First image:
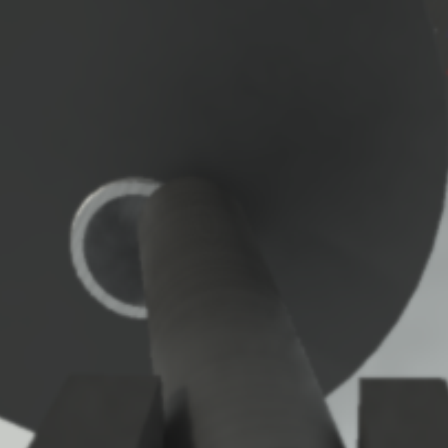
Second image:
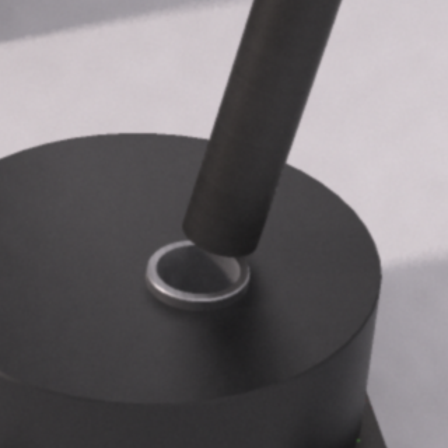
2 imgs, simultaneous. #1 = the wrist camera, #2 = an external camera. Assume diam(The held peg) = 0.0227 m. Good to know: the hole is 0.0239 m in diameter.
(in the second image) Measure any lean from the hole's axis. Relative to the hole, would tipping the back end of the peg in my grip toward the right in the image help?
No
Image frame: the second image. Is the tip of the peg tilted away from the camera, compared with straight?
No
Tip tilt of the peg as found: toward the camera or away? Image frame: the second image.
As found, the tip is tilted 2° toward the camera.
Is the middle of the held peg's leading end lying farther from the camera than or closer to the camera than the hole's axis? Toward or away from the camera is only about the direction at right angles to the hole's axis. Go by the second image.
farther
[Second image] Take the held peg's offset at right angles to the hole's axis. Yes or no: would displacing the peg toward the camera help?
Yes
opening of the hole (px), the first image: x=140, y=252
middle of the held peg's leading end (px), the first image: x=193, y=232
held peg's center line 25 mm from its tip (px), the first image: x=204, y=274
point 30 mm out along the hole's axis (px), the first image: x=115, y=287
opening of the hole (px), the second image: x=198, y=269
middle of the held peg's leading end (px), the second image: x=220, y=234
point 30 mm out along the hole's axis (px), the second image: x=204, y=179
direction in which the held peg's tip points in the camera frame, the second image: [-0.30, 0.86, 0.42]
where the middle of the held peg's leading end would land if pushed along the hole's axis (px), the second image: x=219, y=246
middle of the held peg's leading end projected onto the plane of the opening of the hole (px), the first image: x=195, y=228
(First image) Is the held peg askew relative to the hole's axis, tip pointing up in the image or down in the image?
up
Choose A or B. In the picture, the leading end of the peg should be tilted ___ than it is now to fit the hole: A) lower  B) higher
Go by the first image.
A
